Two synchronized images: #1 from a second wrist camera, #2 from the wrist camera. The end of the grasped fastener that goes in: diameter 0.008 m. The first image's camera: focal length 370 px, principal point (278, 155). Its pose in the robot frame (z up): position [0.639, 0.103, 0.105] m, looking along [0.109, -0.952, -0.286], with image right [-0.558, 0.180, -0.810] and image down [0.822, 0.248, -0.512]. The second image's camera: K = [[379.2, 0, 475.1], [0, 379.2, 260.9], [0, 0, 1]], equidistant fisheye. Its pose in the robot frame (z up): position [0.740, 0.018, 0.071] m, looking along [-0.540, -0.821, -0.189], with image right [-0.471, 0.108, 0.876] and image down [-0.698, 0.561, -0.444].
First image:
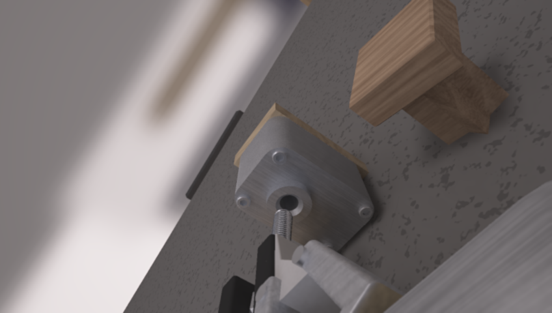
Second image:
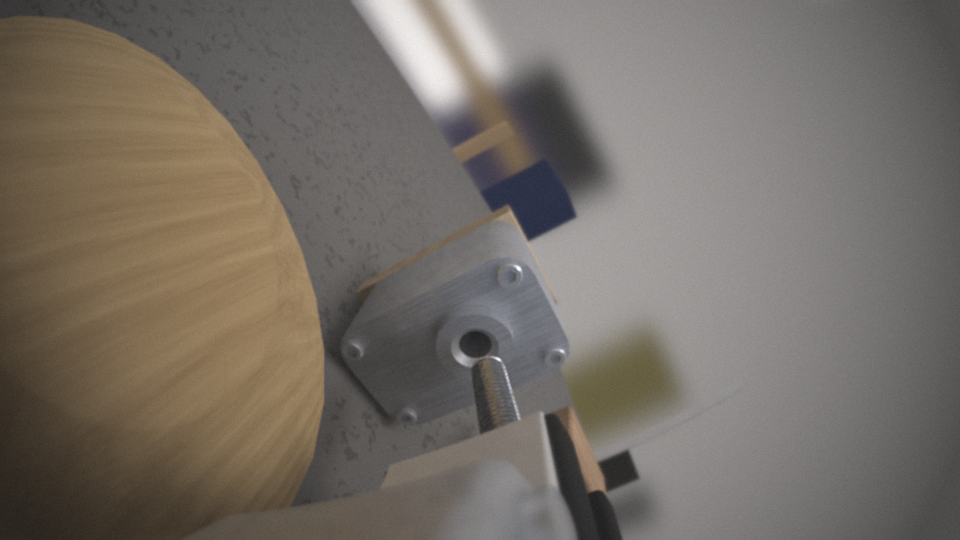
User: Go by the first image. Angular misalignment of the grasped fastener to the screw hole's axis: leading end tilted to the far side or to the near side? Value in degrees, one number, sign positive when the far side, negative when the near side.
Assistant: 5

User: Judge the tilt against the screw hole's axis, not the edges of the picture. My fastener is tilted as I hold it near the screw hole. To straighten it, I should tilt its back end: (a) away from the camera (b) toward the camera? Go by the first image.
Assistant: a

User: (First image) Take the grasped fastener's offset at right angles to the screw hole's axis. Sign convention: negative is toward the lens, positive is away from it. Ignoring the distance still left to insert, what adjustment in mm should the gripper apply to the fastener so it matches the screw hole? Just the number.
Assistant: 2

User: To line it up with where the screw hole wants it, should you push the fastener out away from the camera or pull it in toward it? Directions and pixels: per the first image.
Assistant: Push out

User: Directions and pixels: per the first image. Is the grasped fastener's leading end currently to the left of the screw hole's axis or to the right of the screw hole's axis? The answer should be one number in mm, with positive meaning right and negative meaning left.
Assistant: -3
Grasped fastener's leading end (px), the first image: (283, 216)
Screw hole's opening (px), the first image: (289, 205)
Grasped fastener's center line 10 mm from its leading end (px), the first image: (281, 230)
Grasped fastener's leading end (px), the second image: (487, 369)
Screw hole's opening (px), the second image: (475, 348)
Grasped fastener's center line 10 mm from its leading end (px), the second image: (493, 395)
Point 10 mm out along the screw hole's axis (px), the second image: (474, 372)
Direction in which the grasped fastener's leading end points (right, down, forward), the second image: [-0.09, -0.29, 0.95]
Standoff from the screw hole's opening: 11 mm
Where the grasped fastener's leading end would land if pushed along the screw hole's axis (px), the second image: (487, 343)
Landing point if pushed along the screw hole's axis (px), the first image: (282, 201)
